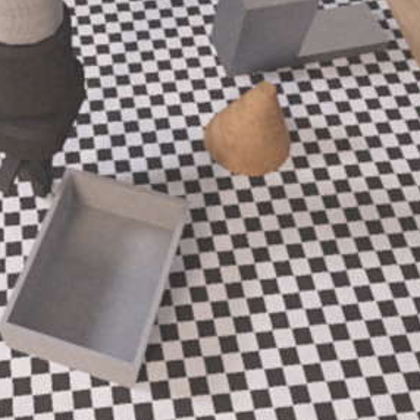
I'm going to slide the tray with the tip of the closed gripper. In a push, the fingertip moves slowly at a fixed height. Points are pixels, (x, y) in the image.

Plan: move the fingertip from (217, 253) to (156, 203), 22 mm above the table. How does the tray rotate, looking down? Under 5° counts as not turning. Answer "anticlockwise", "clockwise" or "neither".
anticlockwise

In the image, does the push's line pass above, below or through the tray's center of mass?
Above it

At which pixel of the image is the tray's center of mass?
(99, 276)

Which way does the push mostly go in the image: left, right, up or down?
left
